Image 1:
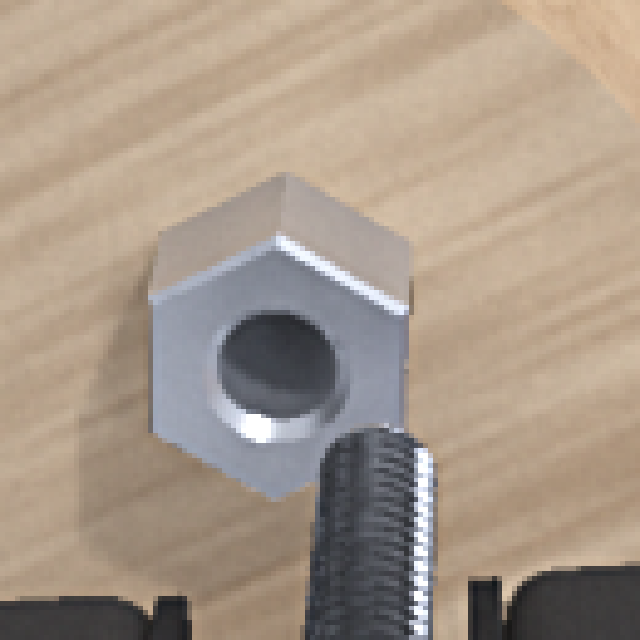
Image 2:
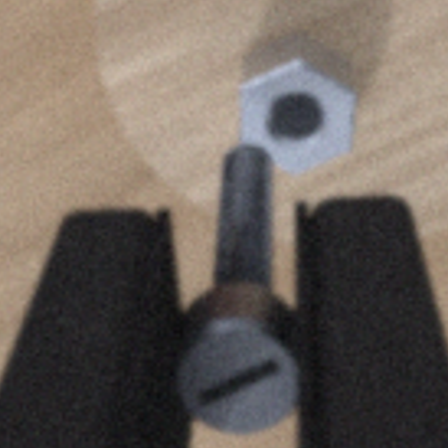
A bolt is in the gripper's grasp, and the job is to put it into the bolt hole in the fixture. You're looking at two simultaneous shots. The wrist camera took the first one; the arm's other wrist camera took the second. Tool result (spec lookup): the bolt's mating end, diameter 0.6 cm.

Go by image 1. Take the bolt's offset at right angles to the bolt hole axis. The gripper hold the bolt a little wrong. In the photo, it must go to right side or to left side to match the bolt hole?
Left side
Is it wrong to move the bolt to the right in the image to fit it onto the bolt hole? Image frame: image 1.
Yes
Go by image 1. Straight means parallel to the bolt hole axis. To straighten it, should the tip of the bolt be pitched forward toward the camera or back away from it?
The tip should be pitched back away from the camera.
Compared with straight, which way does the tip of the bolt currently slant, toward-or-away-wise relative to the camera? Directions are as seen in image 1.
Toward the camera
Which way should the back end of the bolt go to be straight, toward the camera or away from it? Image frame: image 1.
Toward the camera, by 3°.
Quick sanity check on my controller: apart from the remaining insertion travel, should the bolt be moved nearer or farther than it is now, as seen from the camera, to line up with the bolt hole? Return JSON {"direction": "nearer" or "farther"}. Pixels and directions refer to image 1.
{"direction": "farther"}
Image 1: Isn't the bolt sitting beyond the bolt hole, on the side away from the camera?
No
